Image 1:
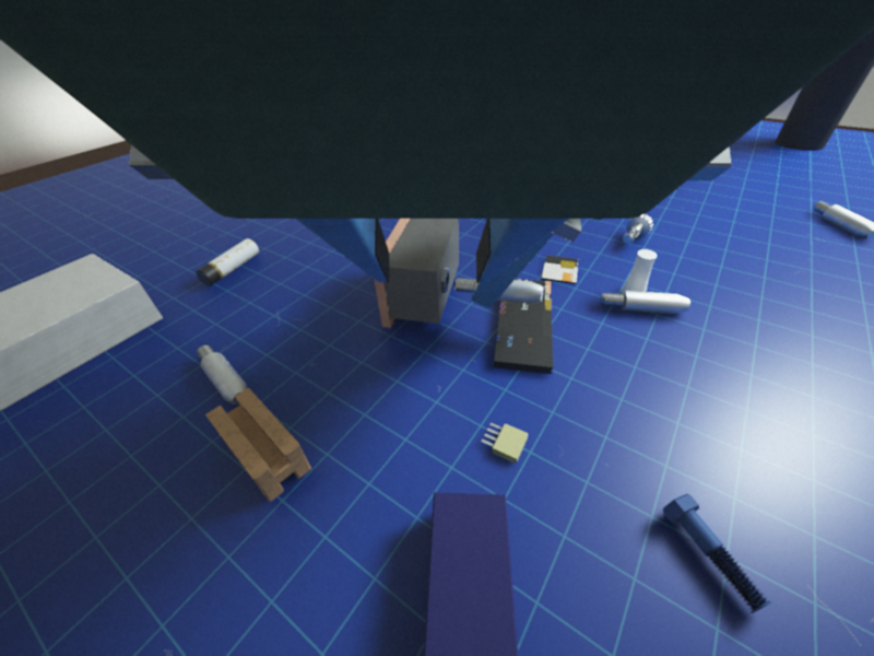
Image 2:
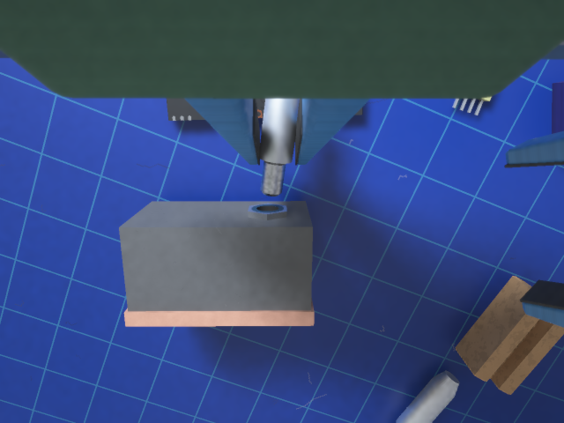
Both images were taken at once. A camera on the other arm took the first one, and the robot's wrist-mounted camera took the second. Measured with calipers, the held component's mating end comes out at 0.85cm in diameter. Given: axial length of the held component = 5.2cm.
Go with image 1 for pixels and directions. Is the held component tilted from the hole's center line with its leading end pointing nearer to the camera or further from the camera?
Further
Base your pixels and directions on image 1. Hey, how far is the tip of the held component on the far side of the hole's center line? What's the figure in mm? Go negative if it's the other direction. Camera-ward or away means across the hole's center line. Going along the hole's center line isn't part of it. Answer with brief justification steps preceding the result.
Image 1: leading end at (455, 284), hole at (447, 280)
Image 2: leading end at (270, 194), hole at (267, 208)
Let g be the gap along the axis, d the offset away from image 1's camera, and s the offset downward in image 1
s ≈ 2.0 mm
In image 1 it looks 5.3 mm out along the axis: 0.98 g + 0.17 d = 5.3
In image 2 it looks 1.2 mm across the axis (right is positive): -0.79 d + 0.61 s = 1.2
Solving: g = 5.4 mm, d = 0.0 mm
So: 0.0
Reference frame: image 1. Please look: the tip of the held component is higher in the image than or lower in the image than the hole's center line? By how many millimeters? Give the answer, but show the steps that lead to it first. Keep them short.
Leading end at (455, 284), hole at (447, 280)
Gap along the axis ≈ 5.4 mm
Pushed straight in, it lands at (447, 283)
Its miss has a component of 3.3 px toward the bottom of the picture
Scale that way ≈ 1.62 px/mm
Offset = 3.3 / 1.62 = 2.0 mm
So: 2.0 mm lower
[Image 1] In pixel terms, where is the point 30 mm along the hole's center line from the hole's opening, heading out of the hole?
(495, 285)
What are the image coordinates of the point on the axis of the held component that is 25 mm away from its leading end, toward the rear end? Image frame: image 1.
(495, 289)
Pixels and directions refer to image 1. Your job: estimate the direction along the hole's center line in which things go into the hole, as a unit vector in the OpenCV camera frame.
[-0.98, -0.12, 0.19]
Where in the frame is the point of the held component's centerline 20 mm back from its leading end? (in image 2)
(277, 143)
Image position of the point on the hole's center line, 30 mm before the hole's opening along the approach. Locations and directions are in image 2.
(267, 130)
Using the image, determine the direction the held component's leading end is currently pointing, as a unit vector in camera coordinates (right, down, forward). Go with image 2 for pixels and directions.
[-0.14, 0.93, 0.34]
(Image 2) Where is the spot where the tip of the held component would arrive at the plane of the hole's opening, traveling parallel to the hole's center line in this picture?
(270, 207)
